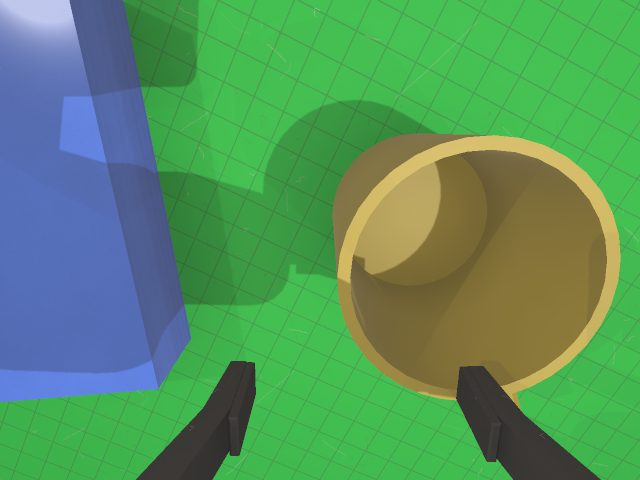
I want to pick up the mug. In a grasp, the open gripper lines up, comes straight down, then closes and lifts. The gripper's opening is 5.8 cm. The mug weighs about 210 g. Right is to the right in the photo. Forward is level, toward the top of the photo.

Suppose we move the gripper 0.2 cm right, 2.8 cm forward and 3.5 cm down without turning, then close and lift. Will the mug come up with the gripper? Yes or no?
Yes

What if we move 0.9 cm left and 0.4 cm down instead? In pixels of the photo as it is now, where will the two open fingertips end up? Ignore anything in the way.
[227, 370] and [423, 374]

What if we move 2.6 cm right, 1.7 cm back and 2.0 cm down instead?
[342, 389] and [511, 393]

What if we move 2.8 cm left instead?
[160, 377] and [361, 381]

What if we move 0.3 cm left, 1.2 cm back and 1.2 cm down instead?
[254, 389] and [433, 393]

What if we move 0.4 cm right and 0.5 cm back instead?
[268, 392] and [468, 396]

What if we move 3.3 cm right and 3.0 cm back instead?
[366, 466] and [556, 471]
